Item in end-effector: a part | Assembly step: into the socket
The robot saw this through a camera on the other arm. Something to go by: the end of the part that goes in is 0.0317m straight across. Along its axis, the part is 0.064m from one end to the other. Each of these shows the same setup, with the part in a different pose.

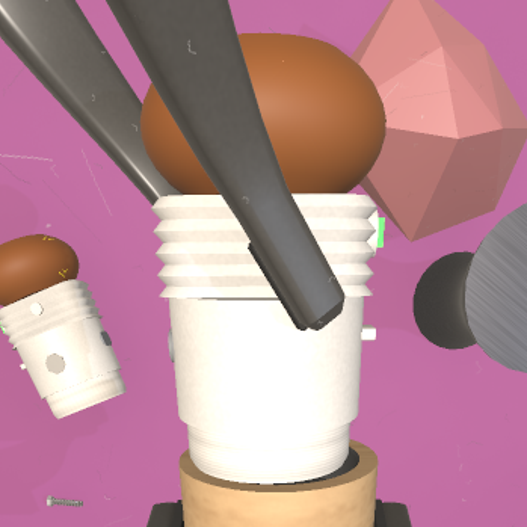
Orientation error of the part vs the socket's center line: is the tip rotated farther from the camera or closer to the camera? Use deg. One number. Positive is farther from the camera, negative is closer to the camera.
0
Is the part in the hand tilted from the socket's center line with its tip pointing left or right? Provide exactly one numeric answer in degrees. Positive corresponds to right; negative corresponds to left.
0
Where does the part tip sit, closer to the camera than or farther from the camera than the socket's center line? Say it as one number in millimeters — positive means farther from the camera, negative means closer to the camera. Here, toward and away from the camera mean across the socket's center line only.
-4.3
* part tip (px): x=269, y=457
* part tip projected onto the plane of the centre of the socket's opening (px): x=269, y=463

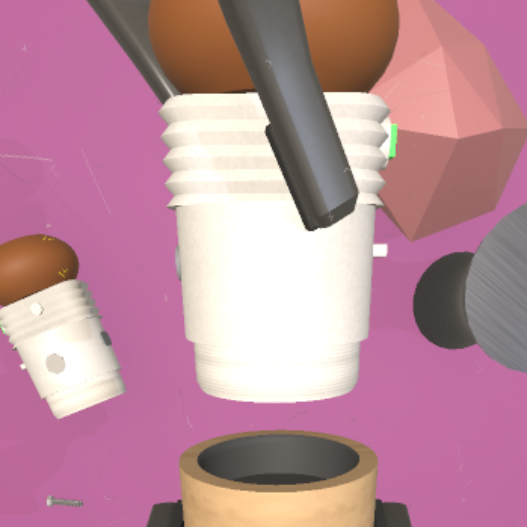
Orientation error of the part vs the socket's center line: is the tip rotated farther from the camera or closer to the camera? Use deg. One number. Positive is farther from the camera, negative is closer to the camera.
0
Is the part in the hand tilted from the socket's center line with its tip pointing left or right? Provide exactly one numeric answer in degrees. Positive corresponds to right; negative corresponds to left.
0
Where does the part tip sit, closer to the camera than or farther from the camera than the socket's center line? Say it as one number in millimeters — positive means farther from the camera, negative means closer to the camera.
0.0
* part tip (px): x=277, y=385
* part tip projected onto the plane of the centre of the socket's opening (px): x=278, y=456

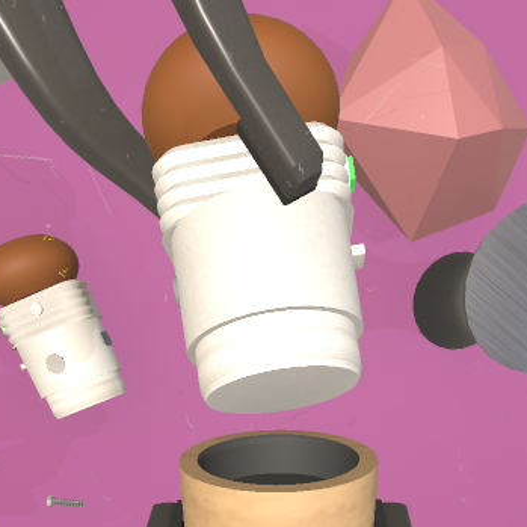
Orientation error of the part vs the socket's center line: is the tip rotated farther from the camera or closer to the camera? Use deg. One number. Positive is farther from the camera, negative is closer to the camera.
-27
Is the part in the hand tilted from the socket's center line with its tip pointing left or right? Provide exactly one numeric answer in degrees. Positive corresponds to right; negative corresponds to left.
8
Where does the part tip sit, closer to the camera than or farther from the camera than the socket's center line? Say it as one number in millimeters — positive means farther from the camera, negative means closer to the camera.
-1.9
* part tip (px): x=282, y=392
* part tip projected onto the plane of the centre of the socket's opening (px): x=283, y=459
